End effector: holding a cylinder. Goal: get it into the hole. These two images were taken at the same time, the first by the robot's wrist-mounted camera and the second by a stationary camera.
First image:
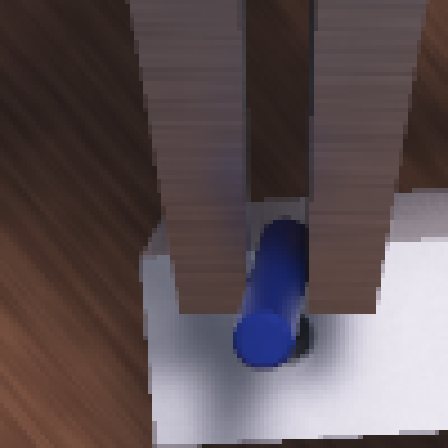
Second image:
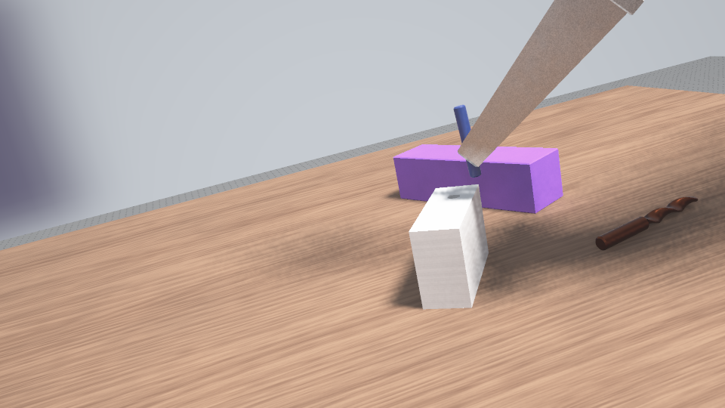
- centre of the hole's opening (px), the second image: (453, 196)
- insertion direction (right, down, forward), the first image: [0.03, -0.17, 0.98]
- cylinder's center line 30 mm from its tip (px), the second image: (460, 110)
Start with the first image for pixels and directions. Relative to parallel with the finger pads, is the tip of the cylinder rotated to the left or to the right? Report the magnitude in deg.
right, 3.8°
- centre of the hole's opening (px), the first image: (285, 336)
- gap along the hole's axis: 8.8 mm
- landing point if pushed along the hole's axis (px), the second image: (478, 194)
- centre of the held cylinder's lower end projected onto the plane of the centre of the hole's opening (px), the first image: (288, 227)
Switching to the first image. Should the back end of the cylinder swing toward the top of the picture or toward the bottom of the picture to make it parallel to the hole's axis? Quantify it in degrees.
up, 5.7°
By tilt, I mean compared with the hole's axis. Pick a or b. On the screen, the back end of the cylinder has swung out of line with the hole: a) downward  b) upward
a
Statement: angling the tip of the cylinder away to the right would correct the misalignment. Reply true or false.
false
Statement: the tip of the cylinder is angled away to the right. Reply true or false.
true
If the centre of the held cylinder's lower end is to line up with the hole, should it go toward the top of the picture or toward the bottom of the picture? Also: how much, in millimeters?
down, 11.6 mm
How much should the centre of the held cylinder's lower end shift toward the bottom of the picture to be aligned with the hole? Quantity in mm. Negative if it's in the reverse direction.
11.6
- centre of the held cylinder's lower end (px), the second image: (475, 176)
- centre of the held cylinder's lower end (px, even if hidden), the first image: (286, 242)
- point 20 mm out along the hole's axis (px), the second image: (446, 153)
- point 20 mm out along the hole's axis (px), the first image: (280, 381)
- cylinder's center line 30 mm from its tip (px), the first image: (264, 335)
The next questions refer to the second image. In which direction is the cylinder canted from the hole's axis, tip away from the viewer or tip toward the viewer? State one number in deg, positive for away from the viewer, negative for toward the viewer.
-3.5
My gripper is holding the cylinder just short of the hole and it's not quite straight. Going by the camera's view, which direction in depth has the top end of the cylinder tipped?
Away from the camera
